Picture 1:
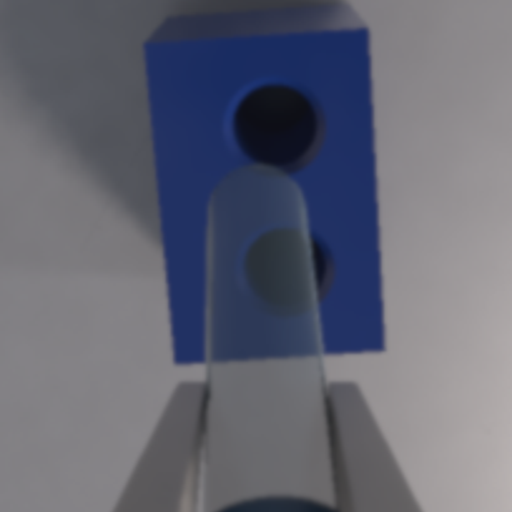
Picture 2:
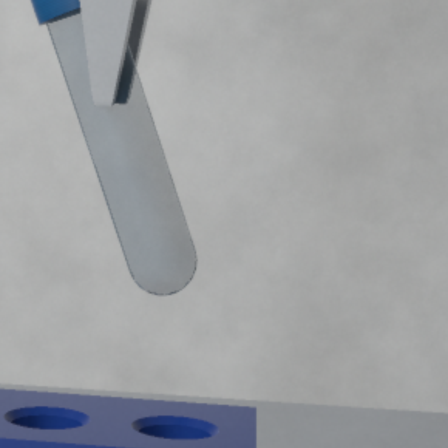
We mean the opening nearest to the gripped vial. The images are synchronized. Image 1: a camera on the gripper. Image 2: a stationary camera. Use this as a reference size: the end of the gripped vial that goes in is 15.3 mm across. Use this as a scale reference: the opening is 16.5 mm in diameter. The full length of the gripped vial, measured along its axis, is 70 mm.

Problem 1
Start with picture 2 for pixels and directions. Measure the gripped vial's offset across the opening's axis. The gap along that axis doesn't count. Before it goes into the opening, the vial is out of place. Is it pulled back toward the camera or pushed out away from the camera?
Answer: Pushed out
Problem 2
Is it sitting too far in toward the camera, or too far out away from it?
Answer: Too far out away from it
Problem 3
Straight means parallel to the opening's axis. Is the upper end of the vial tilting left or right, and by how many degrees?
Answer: Left, 21 degrees
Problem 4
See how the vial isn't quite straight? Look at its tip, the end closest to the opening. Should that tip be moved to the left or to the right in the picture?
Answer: Left
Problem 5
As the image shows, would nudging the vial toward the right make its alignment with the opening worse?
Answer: No
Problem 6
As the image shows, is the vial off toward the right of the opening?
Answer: No
